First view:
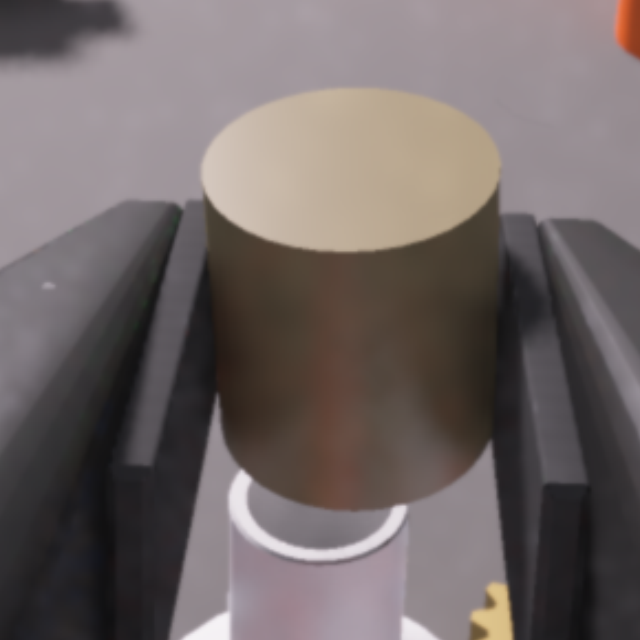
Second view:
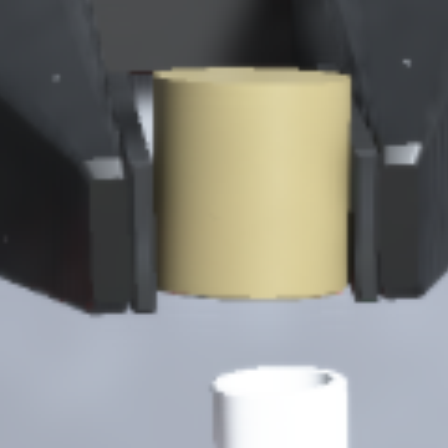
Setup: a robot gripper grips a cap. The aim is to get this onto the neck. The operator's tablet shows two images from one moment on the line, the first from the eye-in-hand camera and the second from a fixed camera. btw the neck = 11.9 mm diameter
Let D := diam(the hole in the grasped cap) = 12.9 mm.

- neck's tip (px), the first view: x=320, y=496
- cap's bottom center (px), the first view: x=358, y=413
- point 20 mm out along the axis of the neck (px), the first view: x=329, y=235
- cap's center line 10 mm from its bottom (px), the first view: x=354, y=283
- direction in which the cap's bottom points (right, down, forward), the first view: [0.02, 0.90, 0.44]
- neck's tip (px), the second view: x=278, y=380
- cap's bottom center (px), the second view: x=248, y=288
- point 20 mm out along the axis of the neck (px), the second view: x=271, y=154
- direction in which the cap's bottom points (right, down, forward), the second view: [-0.02, 0.98, 0.20]
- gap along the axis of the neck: 8.1 mm
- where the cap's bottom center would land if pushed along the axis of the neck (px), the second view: x=251, y=378
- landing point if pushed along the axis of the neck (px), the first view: x=353, y=515
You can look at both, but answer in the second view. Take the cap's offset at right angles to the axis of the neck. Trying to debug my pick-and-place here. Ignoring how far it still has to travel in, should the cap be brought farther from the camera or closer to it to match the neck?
Closer
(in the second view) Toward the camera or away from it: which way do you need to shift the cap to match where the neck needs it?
Toward
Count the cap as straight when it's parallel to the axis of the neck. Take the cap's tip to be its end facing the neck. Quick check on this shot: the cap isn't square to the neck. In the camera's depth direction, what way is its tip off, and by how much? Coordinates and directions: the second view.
Toward the camera, 3°
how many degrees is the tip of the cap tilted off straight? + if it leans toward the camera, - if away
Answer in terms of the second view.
+3°
